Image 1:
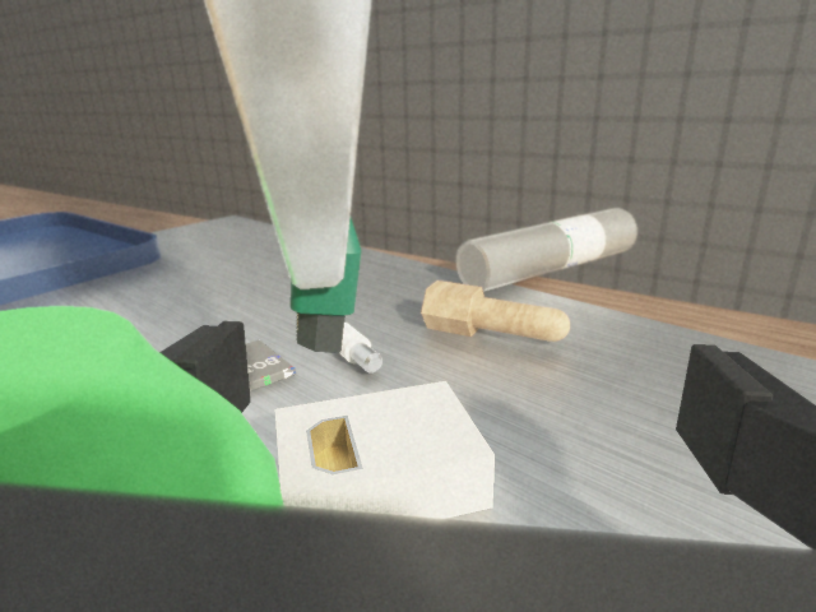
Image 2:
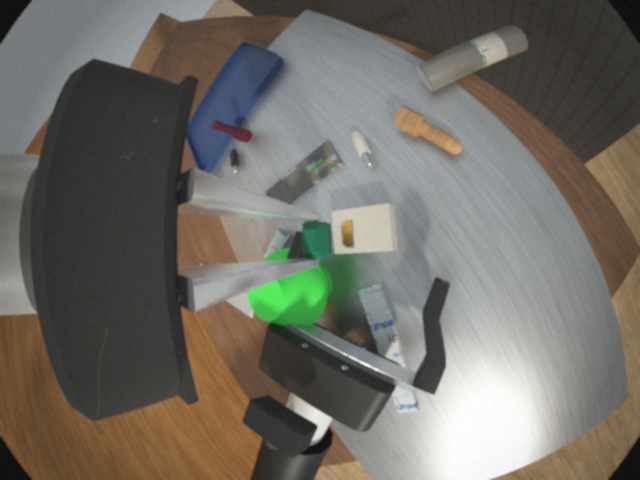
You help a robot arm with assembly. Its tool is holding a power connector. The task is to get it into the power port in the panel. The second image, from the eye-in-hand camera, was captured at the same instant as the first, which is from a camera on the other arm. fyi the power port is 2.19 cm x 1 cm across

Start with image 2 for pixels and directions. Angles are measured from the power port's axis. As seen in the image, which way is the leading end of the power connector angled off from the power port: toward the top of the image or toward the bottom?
top

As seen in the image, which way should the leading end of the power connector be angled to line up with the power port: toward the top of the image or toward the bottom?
bottom

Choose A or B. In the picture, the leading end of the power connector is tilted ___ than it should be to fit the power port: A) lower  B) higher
B

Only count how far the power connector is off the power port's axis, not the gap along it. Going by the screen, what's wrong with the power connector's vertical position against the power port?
It's low

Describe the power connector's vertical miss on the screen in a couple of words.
Too far down

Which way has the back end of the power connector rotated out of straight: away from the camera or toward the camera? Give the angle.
Toward the camera, 9.8°

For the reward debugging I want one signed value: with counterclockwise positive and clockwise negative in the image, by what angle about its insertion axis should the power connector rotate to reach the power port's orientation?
4.3°

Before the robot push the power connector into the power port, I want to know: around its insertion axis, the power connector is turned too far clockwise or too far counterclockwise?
Too far clockwise

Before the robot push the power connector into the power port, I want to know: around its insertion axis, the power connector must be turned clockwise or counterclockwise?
Counterclockwise
